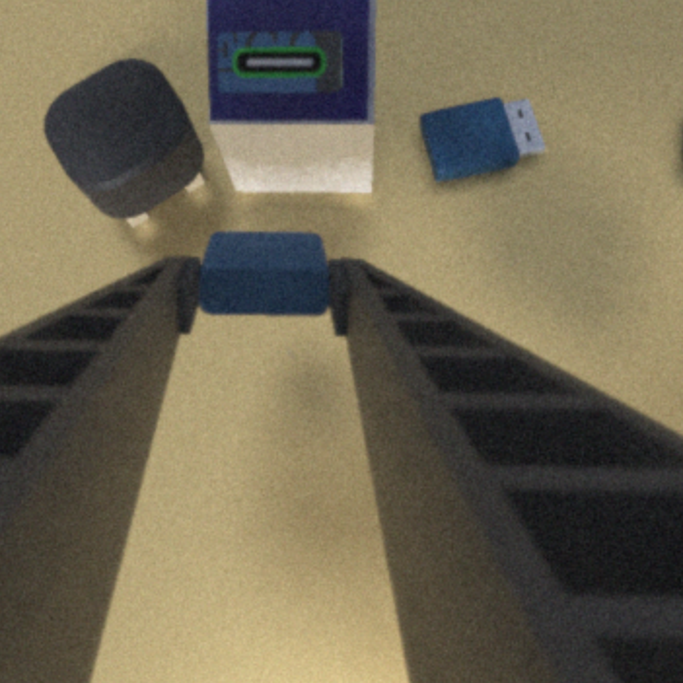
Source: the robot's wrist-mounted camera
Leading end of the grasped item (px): [266, 240]
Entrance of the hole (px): [278, 62]
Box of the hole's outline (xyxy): [236, 51, 321, 73]
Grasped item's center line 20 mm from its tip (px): [265, 266]

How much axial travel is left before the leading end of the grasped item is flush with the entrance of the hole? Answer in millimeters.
Unclear from nearly end-on: probably 10 to 29 mm. A side view would settle it.
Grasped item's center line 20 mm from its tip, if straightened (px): [253, 266]
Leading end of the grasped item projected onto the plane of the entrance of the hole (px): [277, 219]

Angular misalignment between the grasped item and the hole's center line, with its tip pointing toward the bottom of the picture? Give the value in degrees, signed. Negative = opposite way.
+0.1

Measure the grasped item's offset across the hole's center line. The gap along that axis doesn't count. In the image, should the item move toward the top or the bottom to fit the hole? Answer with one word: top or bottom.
top

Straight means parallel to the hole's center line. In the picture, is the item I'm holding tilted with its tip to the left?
Yes

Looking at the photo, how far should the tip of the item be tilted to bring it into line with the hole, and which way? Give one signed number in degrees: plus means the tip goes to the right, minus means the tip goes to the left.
6.5°

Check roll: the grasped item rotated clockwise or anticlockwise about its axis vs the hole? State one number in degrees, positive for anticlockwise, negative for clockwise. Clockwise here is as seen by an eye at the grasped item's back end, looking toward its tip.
-1.6

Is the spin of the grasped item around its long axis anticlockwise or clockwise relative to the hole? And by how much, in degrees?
1.6 degrees clockwise
